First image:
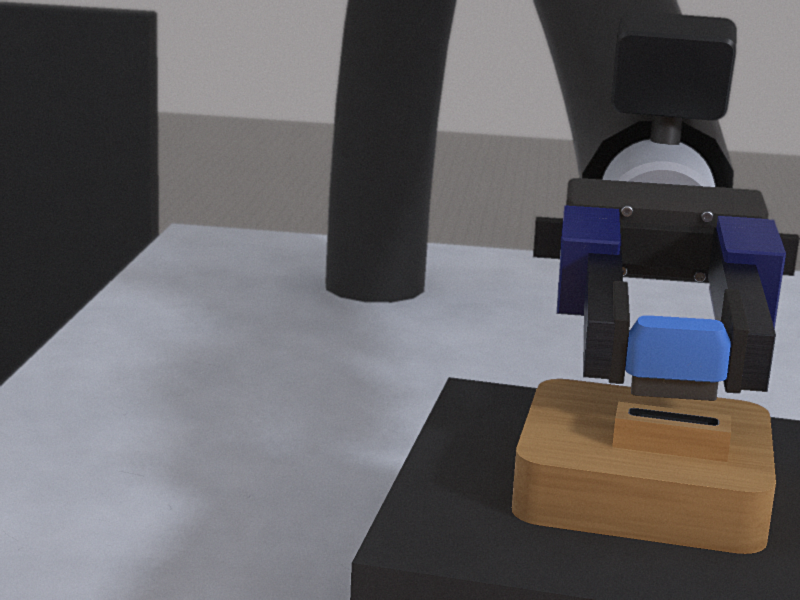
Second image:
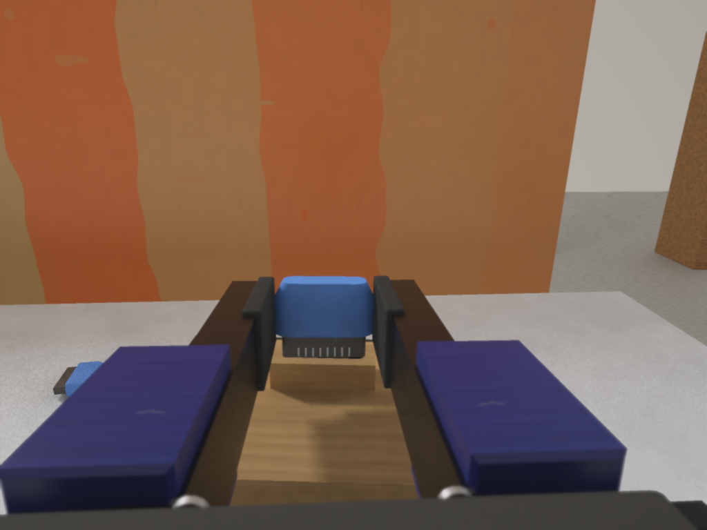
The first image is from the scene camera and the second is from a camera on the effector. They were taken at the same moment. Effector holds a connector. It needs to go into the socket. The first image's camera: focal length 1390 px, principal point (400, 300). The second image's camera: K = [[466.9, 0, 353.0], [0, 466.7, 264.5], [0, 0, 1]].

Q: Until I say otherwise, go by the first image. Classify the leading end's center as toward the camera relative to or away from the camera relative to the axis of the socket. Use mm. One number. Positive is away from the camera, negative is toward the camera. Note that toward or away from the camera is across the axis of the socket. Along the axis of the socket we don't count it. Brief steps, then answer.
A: The first image: leading end at (673, 394), socket at (673, 416)
The second image: leading end at (324, 354), socket at (323, 353)
Let g be the gap along the axis, d the offset away from the first image's camera, and s the offset to the right in the first image
s ≈ -1.0 mm
In the first image it looks 8.0 mm out along the axis: 0.93 g + 0.38 d = 8.0
In the second image it looks -0.2 mm out along the axis: 0.86 g - 0.5 d + 0.05 s = -0.2
Solving: g = 5.0 mm, d = 8.9 mm
Answer: +8.9

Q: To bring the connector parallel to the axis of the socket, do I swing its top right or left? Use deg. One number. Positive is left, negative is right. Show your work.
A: Leading end at (673, 394)
20 mm back along its center line: (678, 345)
If it were straight, that would be at (679, 343)
The difference has a component of 0.8 px left
At about 2.83 px/mm, that's 0.8 / 2.83 = 0.3 mm
Its top leans asin(0.3 / 20) = 1° that way, so its leading end points right
Answer: -1

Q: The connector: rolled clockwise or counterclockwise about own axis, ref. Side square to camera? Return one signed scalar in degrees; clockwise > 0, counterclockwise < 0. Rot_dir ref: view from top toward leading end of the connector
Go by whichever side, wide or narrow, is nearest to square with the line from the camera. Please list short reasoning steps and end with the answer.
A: Across its leading end, its midline runs from (630, 391) to (716, 397)
Square to the camera, that would run from (630, 389) to (716, 399)
So it's rolled about 5° counterclockwise
Answer: -5

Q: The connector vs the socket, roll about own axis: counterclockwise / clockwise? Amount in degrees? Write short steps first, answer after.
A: Across its leading end, its midline runs from (630, 391) to (716, 397)
Matched to the socket, that would run from (630, 390) to (716, 399)
So it's rolled about 5° counterclockwise
Answer: counterclockwise, 5°

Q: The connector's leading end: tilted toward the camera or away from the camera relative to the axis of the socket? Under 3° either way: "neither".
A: away

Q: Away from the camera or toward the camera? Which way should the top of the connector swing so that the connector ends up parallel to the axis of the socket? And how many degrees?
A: away, 6°

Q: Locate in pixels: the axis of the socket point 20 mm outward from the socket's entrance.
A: (679, 364)

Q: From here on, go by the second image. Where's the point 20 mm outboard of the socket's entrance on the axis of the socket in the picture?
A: (323, 307)

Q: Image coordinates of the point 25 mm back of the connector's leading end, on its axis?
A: (324, 290)

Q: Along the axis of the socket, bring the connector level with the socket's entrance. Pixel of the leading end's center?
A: (324, 365)

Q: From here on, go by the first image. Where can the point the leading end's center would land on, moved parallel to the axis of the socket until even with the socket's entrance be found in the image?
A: (671, 407)
